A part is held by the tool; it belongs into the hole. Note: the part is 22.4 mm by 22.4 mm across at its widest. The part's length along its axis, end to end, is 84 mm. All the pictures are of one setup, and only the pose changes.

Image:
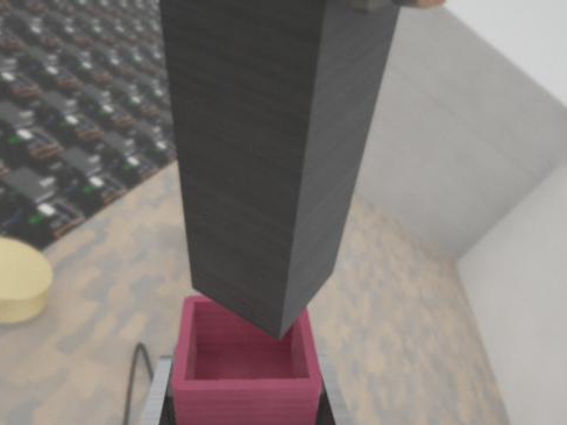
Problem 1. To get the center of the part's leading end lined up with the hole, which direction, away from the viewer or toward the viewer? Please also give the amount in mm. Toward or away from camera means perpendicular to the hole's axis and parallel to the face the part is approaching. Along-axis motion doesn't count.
5 mm toward

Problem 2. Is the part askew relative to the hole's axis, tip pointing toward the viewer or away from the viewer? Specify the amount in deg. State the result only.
13.9° away

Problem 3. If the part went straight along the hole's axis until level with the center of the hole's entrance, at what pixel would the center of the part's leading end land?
[262, 321]

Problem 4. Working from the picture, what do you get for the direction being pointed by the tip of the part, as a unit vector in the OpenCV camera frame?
[-0.07, 0.64, 0.77]

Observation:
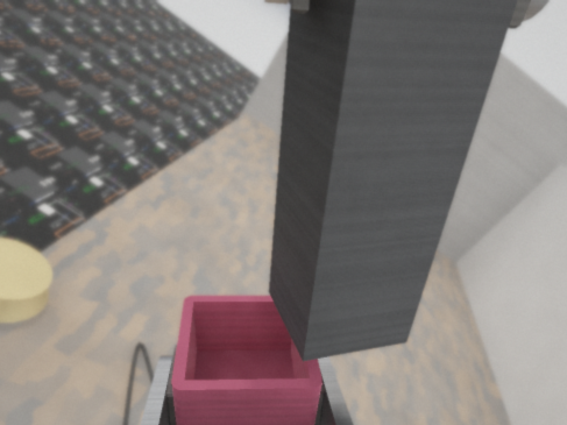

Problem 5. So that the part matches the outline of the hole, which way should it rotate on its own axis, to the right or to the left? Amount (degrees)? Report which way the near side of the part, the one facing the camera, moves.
13.1° left

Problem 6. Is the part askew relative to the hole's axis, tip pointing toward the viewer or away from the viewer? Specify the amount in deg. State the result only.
0.9° toward

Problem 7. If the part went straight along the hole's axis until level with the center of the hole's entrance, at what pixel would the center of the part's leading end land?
[328, 345]

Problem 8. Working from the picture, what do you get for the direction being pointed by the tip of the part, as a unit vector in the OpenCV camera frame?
[-0.07, 0.81, 0.58]

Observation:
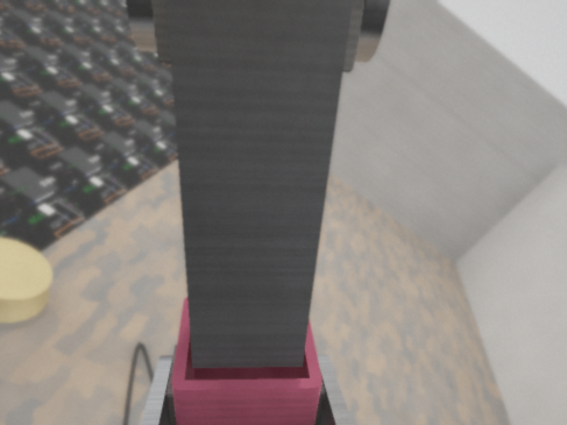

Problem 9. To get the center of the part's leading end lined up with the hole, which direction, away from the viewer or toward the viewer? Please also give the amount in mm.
0 mm

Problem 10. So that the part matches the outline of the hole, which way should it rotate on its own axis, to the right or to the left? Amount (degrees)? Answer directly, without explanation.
0.0°

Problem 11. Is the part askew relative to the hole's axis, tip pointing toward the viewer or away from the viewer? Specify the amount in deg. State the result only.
0.0°

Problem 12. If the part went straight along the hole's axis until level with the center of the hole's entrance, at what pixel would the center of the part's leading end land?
[246, 336]

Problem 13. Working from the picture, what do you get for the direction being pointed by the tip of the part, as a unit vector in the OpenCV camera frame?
[-0.06, 0.81, 0.59]

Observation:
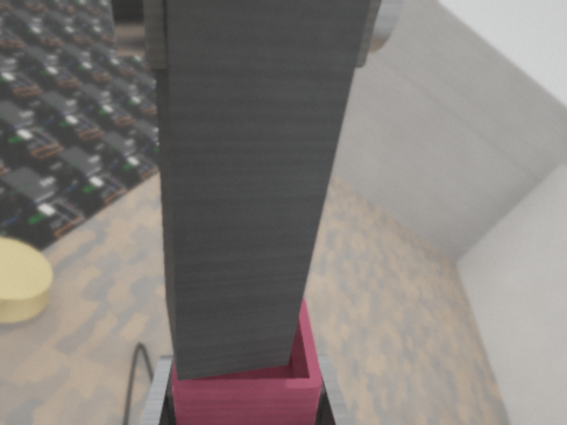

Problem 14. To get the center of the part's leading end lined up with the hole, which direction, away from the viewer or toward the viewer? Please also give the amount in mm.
2 mm away

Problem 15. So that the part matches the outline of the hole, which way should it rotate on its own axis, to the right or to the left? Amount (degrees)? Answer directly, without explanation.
12.2° left

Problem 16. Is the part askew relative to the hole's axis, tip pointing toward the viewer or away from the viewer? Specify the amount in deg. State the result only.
5.0° away

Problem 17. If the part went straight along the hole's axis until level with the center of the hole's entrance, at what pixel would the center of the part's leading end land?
[223, 343]

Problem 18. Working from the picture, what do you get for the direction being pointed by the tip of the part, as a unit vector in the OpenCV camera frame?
[-0.12, 0.75, 0.65]

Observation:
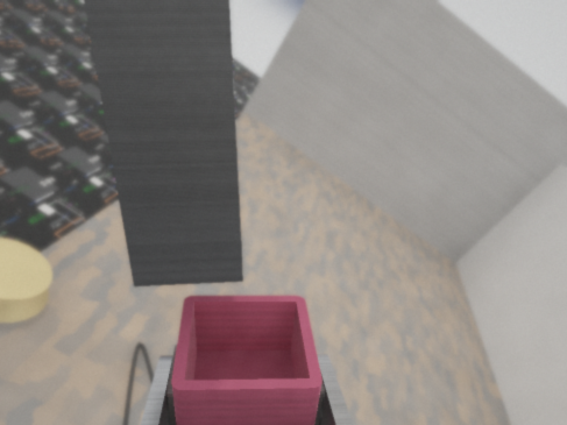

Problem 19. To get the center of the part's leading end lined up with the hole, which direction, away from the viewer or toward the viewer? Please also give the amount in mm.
12 mm toward

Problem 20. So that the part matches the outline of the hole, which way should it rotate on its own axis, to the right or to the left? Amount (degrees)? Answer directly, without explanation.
0.0°

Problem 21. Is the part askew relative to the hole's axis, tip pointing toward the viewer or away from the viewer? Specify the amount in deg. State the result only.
10.1° toward

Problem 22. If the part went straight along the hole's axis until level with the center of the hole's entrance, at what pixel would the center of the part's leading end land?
[195, 304]

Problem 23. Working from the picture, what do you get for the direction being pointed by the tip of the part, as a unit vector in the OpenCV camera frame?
[0.02, 0.89, 0.45]

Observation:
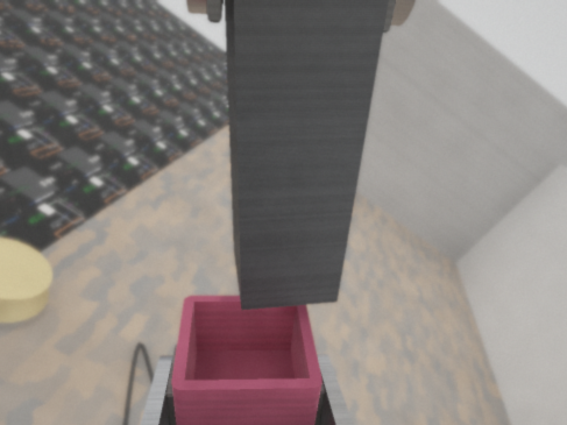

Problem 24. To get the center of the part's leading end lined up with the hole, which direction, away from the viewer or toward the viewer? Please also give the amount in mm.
16 mm toward

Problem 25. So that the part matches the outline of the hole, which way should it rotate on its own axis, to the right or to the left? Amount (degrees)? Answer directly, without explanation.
4.6° left

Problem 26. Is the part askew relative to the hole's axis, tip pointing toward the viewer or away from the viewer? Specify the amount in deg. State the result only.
5.1° away

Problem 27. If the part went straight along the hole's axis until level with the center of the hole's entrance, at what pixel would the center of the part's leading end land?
[280, 294]

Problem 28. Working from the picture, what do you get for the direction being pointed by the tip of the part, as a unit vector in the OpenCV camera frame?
[-0.03, 0.75, 0.66]

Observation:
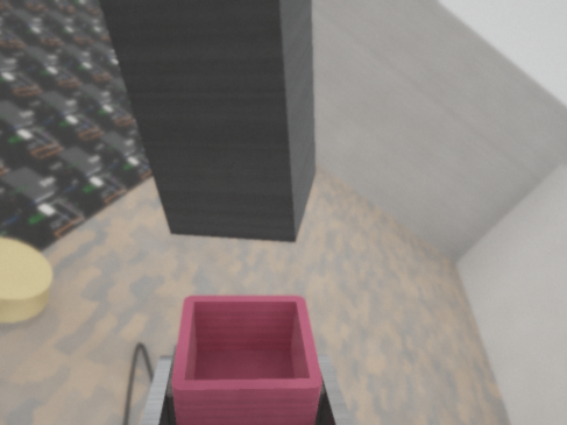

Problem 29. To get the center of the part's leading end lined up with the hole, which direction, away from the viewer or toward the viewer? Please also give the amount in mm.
2 mm toward

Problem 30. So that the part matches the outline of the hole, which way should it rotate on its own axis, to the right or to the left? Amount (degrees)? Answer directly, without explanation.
16.6° right

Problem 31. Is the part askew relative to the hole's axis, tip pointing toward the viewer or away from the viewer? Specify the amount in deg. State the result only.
7.2° away

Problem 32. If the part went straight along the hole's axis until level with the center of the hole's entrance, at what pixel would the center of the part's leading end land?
[244, 329]

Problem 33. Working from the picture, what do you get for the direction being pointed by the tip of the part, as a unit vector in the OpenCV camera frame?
[0.09, 0.72, 0.69]

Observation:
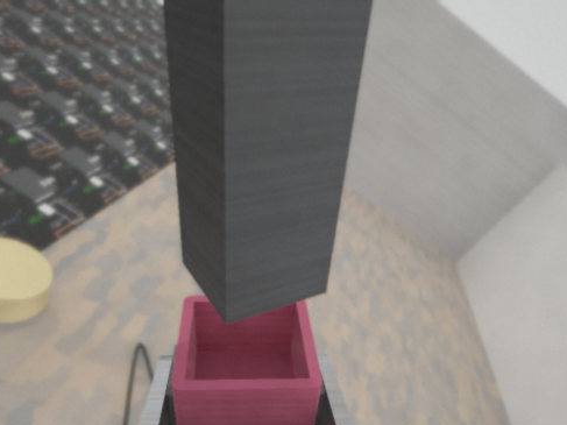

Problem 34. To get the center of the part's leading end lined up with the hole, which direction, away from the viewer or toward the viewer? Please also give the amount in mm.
2 mm toward

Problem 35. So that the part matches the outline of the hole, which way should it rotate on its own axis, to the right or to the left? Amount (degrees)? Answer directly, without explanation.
25.6° left

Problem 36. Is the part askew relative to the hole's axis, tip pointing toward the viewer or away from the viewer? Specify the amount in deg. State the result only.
0.0°

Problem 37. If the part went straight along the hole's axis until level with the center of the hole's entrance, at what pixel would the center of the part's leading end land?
[250, 330]

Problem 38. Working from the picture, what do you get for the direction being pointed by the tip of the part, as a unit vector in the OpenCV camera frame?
[-0.06, 0.81, 0.59]
